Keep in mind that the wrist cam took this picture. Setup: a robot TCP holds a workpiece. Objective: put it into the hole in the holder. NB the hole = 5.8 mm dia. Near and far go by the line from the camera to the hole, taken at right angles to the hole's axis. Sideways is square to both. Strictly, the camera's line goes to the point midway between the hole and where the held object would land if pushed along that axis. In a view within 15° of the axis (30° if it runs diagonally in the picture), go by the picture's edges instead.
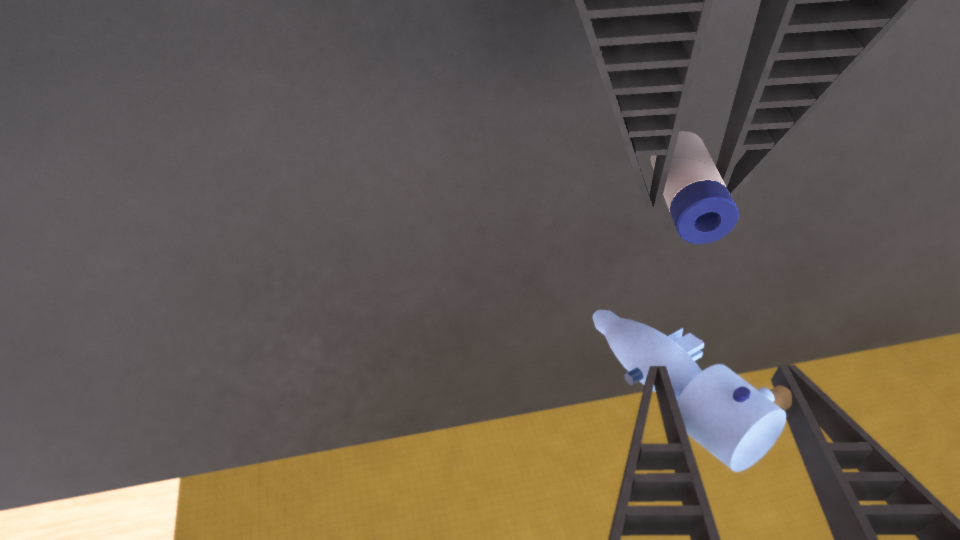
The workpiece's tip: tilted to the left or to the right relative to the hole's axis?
left
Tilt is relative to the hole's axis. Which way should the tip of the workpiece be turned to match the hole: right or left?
Right
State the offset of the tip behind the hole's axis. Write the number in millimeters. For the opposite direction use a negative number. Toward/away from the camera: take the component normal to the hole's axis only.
+7.2
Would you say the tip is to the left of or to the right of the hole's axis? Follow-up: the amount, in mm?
29.5 mm left
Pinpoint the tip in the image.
[597, 315]
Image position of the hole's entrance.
[707, 222]
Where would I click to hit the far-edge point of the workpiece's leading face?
[598, 318]
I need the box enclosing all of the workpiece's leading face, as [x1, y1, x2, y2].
[592, 309, 602, 320]
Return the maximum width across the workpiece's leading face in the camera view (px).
12
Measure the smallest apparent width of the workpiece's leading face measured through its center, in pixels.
7
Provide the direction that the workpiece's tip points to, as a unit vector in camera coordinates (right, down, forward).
[-0.50, -0.46, 0.74]
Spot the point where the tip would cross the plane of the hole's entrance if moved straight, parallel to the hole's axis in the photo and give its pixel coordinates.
[590, 279]
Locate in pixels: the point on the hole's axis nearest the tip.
[723, 257]
